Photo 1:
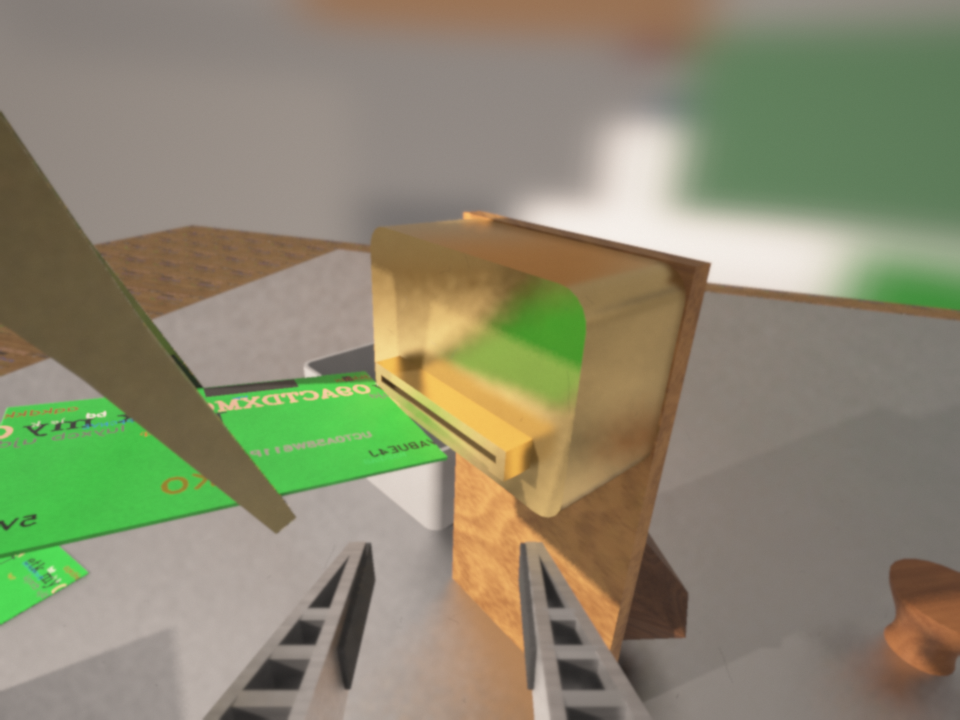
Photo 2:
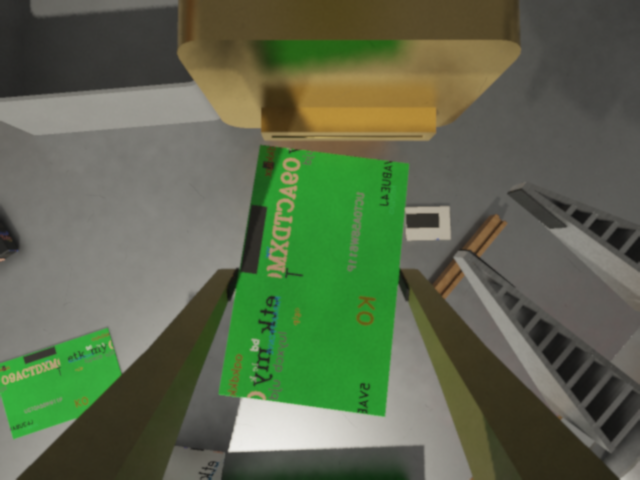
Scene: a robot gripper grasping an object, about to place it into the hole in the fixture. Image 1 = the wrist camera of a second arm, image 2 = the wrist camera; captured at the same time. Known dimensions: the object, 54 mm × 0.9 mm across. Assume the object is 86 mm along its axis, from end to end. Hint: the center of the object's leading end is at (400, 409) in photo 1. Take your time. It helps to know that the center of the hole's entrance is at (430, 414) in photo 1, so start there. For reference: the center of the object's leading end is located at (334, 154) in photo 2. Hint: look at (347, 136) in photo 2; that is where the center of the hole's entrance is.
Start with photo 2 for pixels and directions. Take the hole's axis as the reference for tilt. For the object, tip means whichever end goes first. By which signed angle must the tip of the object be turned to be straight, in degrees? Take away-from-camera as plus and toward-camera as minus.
-7°

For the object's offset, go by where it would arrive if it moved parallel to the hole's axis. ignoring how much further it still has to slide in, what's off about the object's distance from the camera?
it's too close

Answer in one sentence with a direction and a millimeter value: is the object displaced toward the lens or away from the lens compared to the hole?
It is displaced 1.9 mm toward the lens.

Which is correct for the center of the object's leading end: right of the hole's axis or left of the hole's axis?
Left
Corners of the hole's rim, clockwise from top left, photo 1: (381, 375), (495, 456), (494, 463), (381, 381)
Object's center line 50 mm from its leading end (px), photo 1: (199, 439)
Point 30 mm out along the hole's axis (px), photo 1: (331, 449)
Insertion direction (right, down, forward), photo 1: [0.76, -0.23, 0.60]
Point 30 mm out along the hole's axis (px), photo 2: (347, 218)
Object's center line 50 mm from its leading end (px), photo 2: (316, 293)
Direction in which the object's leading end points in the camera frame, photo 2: [0.13, -0.98, 0.17]
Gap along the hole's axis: 6.9 mm
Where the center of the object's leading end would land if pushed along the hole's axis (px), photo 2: (334, 135)
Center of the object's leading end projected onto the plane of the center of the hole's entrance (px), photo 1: (421, 402)

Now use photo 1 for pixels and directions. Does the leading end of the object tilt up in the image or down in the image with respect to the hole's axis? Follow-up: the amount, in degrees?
Down, 10°

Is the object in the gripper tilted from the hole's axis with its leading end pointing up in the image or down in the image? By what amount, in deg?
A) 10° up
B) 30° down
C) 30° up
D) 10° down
D
